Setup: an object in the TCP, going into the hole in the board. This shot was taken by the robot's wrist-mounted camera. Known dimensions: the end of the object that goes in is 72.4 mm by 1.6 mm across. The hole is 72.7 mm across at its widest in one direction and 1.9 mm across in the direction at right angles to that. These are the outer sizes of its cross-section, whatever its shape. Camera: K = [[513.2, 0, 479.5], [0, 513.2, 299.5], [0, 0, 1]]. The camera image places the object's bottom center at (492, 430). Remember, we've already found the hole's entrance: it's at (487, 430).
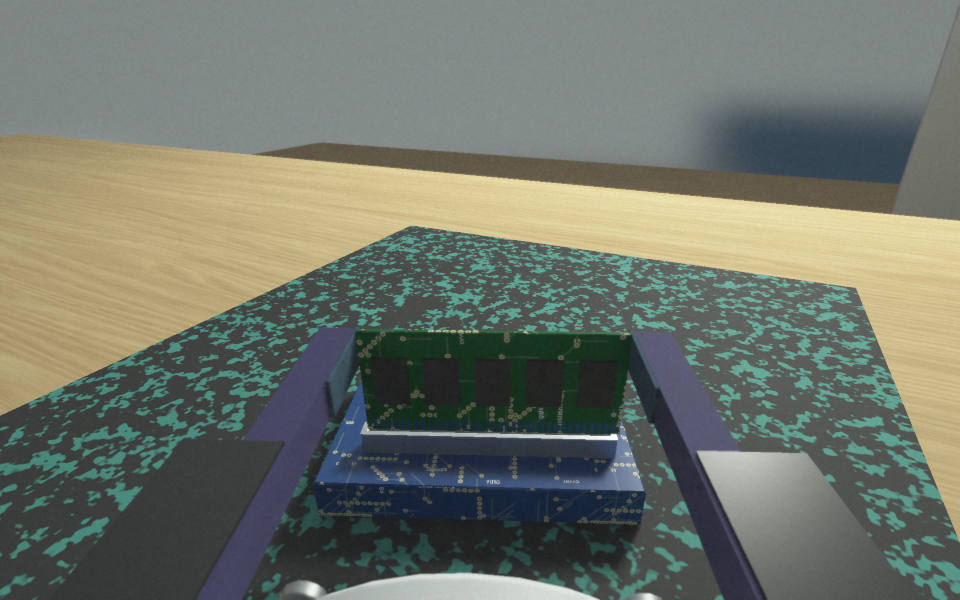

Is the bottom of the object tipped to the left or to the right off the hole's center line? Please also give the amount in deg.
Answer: 0 degrees
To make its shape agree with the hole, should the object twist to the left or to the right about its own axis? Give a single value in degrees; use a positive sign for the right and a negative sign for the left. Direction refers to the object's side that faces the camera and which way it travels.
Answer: 0
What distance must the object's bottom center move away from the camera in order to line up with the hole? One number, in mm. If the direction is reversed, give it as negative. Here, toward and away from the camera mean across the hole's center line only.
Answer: 5.4
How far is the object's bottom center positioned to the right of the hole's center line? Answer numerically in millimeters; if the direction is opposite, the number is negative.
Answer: 1.3
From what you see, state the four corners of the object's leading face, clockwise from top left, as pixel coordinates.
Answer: (374, 426), (613, 431), (614, 434), (373, 429)
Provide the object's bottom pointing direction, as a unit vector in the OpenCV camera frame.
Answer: [0.01, 0.91, 0.42]
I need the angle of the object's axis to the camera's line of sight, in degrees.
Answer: 51 degrees
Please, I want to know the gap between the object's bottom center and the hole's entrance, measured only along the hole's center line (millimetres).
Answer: 4.4 mm
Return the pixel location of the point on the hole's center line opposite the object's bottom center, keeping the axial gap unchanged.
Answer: (487, 418)
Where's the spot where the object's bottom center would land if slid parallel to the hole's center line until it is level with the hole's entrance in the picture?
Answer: (492, 442)
